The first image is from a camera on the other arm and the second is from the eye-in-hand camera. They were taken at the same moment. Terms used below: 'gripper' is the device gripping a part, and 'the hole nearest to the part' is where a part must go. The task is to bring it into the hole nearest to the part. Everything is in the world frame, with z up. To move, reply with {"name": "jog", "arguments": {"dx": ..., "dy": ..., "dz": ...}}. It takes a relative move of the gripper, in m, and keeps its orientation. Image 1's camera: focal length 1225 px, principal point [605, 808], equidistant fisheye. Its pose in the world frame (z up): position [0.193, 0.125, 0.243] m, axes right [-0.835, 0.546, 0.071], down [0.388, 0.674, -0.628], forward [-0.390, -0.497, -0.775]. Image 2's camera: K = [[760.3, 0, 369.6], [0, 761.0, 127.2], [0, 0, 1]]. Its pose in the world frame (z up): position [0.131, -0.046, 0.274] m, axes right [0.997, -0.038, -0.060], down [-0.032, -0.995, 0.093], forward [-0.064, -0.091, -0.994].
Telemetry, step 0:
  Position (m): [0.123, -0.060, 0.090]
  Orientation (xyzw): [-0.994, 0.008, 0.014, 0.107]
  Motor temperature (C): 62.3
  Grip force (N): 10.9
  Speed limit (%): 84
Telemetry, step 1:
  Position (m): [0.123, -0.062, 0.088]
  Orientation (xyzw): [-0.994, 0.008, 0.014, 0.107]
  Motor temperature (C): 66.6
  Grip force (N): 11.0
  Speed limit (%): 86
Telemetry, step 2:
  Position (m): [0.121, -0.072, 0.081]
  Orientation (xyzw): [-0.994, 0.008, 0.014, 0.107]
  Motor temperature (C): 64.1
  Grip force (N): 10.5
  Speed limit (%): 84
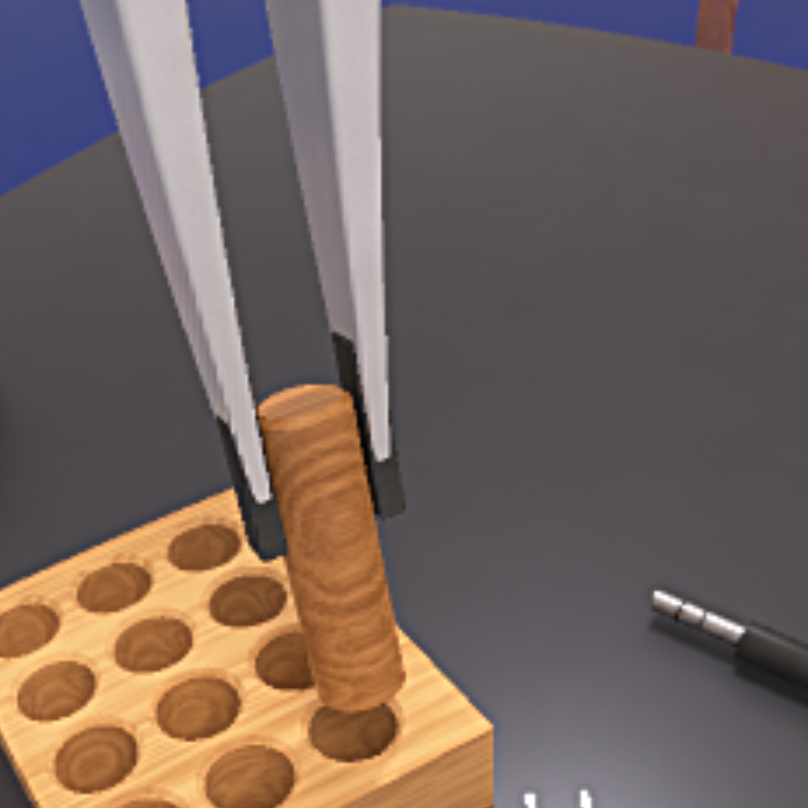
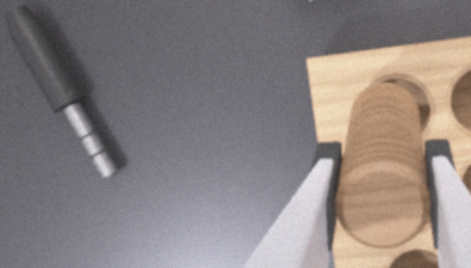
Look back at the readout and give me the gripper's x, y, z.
[0.121, -0.072, 0.081]
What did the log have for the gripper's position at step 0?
[0.123, -0.060, 0.090]
